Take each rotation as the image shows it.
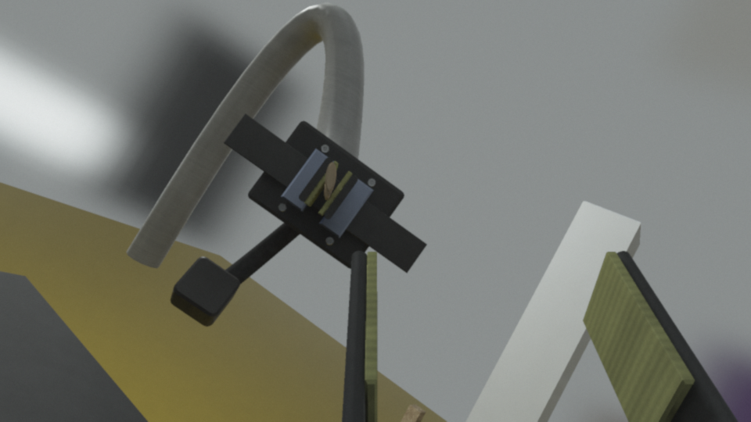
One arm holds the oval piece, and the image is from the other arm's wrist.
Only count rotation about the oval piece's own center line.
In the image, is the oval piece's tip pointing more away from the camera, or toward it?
toward
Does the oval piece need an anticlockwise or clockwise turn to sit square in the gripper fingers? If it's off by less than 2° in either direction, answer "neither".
clockwise
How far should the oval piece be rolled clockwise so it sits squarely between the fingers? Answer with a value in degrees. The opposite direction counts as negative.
28.7
